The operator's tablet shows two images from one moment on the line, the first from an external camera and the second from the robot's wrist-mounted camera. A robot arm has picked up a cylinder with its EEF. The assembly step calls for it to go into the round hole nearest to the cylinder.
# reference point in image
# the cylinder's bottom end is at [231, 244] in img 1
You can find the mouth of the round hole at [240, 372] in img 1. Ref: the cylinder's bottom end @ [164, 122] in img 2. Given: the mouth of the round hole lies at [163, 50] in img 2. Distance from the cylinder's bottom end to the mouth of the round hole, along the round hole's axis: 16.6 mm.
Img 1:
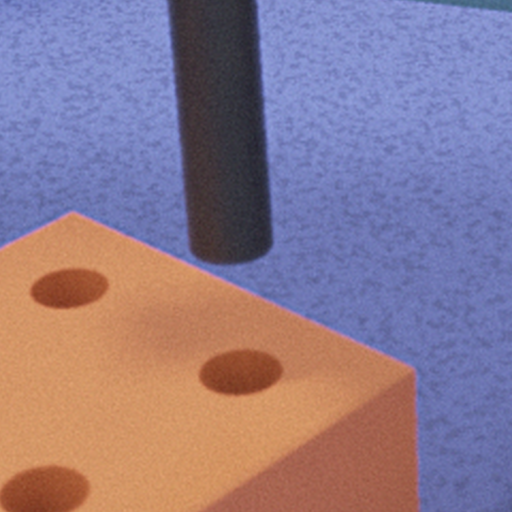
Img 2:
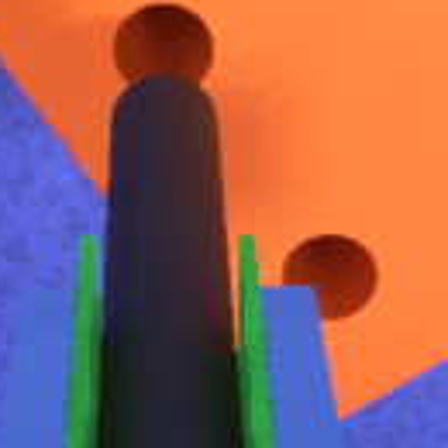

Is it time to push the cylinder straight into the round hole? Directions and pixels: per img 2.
Yes. It's lined up and straight, so slide it straight in.
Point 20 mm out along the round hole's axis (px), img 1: [229, 216]
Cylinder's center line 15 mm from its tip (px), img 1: [221, 119]
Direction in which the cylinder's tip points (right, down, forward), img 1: [0.04, 0.87, 0.49]
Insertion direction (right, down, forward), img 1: [0.03, 0.87, 0.50]
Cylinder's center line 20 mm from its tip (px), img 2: [166, 233]
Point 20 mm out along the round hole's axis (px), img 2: [164, 140]
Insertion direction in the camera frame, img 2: [0.01, -0.33, 0.94]
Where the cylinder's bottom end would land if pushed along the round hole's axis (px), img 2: [163, 49]
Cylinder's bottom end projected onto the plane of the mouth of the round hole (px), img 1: [240, 372]
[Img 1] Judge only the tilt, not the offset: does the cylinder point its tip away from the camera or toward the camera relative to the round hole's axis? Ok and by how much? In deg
0.3 degrees toward
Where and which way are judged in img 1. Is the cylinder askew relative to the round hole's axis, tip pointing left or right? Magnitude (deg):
0.2 degrees right
